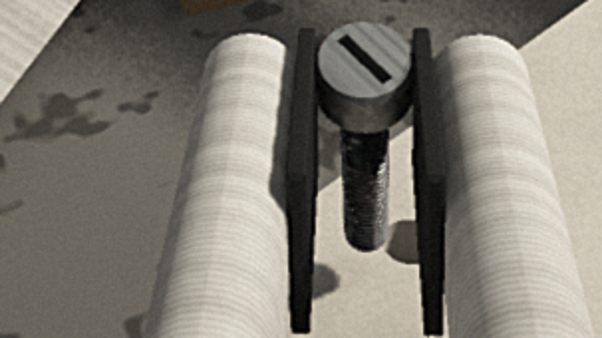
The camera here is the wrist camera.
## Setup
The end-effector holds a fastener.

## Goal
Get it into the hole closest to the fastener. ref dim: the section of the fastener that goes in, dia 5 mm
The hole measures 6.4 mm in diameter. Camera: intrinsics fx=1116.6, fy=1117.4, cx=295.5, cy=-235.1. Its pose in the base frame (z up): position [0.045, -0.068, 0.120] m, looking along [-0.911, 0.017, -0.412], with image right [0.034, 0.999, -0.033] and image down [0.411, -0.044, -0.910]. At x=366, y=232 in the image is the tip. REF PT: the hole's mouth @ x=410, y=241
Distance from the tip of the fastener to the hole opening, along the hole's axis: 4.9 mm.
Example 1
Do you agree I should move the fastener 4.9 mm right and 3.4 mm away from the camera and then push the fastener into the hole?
No. Tilt the fastener's rear end 14° away from the camera, pivoting on its tip. Then make that move, and push it straight in.
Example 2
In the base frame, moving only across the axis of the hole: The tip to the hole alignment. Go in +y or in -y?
+y
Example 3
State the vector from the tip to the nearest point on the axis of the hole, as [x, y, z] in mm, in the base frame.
[-2.8, 5.2, 0.0]
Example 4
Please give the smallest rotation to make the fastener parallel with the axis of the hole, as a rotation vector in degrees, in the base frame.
[-1, -14, 0]
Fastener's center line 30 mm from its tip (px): x=364, y=60
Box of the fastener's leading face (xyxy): [343, 211, 388, 253]
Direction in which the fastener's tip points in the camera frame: [0.04, 0.79, 0.62]
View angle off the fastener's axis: 29°
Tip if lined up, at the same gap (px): x=410, y=209
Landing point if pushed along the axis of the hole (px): x=366, y=264
